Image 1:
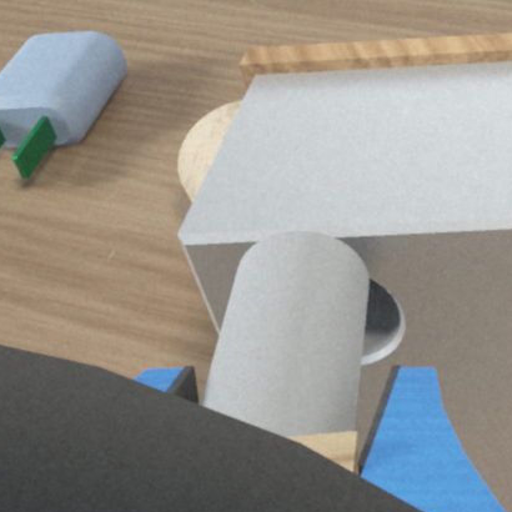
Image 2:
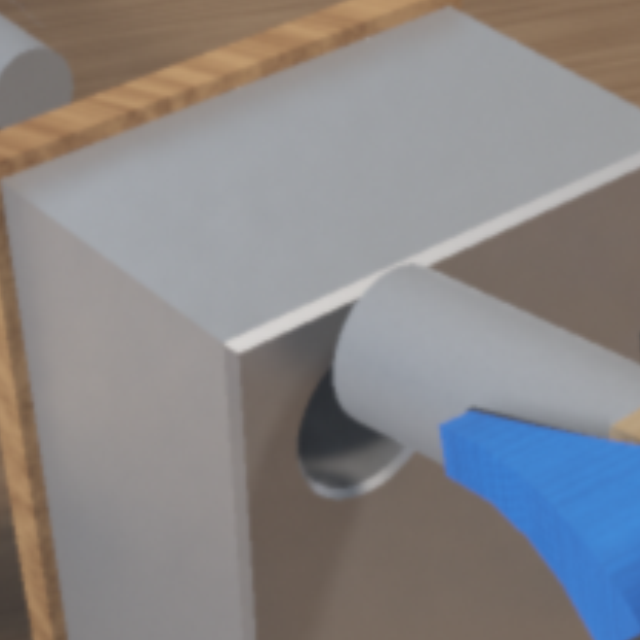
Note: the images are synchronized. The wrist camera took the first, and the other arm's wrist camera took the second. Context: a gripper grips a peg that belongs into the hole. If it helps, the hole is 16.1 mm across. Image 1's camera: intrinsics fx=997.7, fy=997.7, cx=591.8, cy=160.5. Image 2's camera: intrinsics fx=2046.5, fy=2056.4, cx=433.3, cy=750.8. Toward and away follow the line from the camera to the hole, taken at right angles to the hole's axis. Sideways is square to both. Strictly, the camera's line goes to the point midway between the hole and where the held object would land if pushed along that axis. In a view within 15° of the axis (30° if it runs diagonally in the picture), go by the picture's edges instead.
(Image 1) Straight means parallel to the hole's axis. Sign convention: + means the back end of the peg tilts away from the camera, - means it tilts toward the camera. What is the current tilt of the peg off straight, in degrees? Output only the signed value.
-5

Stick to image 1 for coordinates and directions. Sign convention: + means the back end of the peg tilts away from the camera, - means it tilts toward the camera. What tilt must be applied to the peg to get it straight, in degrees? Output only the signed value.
+5

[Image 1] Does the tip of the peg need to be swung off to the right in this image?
Yes.

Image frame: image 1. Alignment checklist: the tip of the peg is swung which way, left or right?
left

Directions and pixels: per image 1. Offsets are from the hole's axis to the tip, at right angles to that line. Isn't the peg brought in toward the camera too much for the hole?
Yes

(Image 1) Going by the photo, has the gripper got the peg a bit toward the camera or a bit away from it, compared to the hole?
A bit toward the camera, 8.8 mm.

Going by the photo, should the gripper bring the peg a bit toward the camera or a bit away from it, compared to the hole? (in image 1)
A bit away from the camera, 8.8 mm.

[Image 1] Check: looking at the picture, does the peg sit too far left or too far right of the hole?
Too far left

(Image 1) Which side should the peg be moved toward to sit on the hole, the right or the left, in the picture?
right
